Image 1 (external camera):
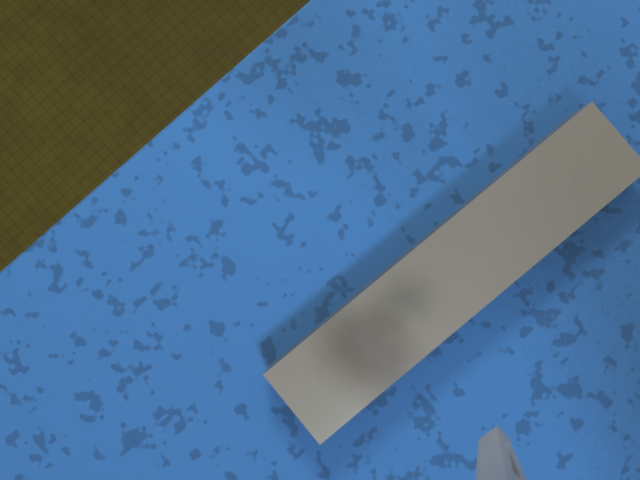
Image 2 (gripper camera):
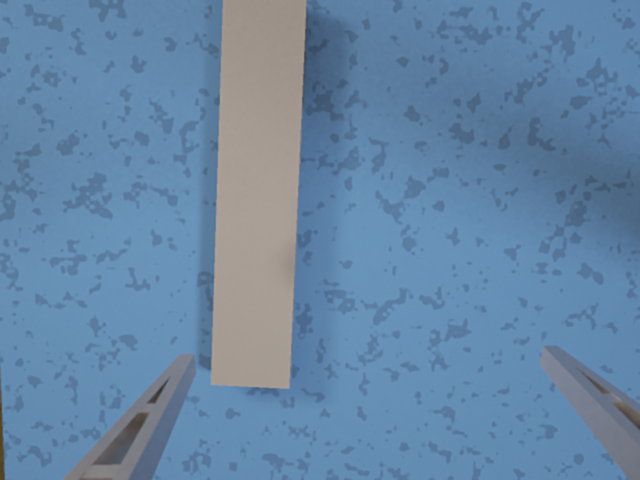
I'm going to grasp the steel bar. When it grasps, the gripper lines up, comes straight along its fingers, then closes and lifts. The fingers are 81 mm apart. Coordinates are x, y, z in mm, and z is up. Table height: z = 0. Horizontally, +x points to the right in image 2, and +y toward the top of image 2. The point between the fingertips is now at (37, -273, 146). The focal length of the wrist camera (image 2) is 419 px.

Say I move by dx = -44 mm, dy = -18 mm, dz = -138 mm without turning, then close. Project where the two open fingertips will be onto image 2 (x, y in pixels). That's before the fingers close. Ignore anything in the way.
(192, 306) and (335, 303)

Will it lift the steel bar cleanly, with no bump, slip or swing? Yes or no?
No

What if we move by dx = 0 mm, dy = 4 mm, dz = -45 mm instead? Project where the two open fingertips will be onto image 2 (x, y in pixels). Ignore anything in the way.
(234, 303) and (473, 297)

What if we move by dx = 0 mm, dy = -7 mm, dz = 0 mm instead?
(196, 392) and (540, 384)

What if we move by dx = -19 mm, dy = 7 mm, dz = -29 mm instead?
(160, 306) and (428, 300)

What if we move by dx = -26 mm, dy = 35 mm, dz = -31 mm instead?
(138, 213) and (404, 207)
